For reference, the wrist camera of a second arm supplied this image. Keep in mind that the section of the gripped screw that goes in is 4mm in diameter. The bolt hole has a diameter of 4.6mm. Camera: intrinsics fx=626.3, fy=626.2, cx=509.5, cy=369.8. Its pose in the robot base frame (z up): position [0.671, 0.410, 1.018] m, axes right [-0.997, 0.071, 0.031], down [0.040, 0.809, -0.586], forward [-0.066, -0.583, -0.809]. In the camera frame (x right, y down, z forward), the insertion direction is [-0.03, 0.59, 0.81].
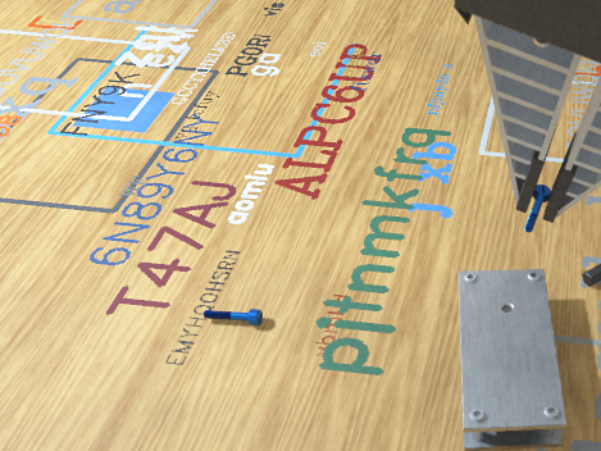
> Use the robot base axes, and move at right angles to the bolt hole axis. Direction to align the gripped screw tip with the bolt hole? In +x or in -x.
+x

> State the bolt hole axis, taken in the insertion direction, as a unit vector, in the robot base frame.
[0.00, 0.00, -1.00]

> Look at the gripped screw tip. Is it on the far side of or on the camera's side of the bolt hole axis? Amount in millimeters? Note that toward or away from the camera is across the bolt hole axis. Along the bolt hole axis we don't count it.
far side, 43.9 mm

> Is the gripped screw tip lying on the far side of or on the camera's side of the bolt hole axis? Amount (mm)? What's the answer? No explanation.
far side, 43.9 mm

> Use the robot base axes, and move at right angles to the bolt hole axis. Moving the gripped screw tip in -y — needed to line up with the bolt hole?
no

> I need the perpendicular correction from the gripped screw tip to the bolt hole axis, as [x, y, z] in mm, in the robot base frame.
[12.6, 42.6, 0.0]

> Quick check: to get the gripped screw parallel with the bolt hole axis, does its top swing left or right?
left

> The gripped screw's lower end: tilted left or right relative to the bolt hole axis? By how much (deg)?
left, 12°
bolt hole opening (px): (507, 307)
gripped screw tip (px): (528, 229)
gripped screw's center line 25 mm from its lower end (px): (543, 189)
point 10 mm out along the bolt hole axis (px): (508, 292)
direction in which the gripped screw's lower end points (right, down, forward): [-0.24, 0.52, 0.82]
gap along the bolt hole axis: 6.6 mm
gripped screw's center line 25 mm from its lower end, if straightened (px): (531, 186)
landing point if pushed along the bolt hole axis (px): (527, 240)
